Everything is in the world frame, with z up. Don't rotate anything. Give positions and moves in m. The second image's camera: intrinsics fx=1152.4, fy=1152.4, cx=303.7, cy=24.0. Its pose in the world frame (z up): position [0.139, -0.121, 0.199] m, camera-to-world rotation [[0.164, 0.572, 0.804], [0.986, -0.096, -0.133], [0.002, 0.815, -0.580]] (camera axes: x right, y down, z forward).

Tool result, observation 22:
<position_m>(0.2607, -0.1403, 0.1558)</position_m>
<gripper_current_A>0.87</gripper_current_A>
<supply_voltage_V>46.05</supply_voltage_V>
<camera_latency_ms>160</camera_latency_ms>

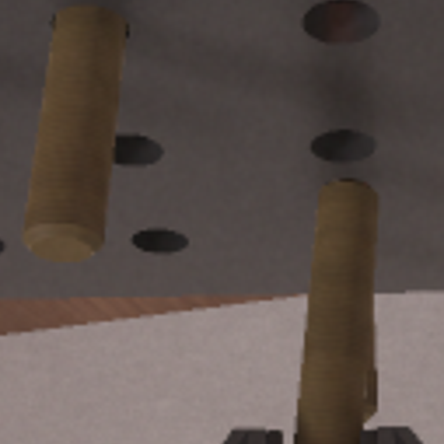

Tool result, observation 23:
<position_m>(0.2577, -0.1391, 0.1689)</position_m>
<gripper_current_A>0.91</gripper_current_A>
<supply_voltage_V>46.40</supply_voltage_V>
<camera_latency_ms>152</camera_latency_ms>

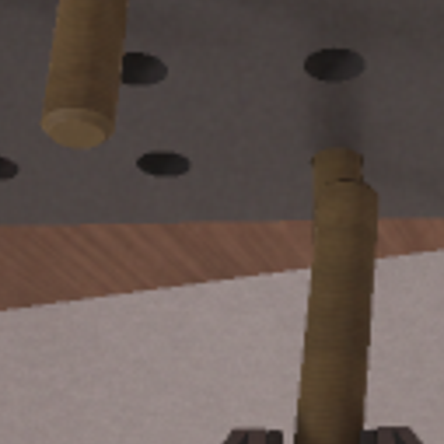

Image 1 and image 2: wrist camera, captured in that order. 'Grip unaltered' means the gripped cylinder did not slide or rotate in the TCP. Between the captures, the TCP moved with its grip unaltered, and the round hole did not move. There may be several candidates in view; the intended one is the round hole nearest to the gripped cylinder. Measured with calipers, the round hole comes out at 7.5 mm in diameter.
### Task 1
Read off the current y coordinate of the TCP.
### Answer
-0.1391

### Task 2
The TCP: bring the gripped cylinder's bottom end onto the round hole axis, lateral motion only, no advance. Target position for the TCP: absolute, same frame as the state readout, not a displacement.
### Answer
(0.2568, -0.1404, 0.1689)
